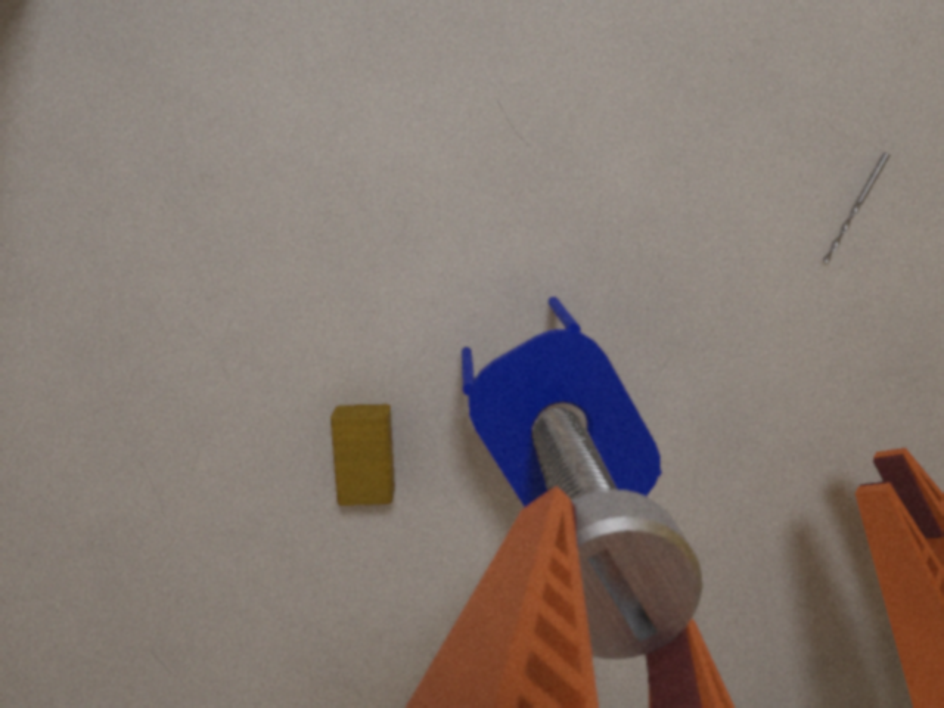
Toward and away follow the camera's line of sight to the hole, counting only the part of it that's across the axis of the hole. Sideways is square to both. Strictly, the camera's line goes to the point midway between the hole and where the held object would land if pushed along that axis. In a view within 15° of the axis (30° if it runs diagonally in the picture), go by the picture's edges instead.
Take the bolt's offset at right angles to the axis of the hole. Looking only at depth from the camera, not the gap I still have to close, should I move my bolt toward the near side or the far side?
Toward the far side.

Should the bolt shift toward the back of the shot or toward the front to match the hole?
Toward the back

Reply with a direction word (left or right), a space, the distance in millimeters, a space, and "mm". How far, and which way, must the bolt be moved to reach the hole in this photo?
right 1.7 mm

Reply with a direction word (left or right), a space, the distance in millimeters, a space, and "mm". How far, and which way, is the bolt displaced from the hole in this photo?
left 1.7 mm
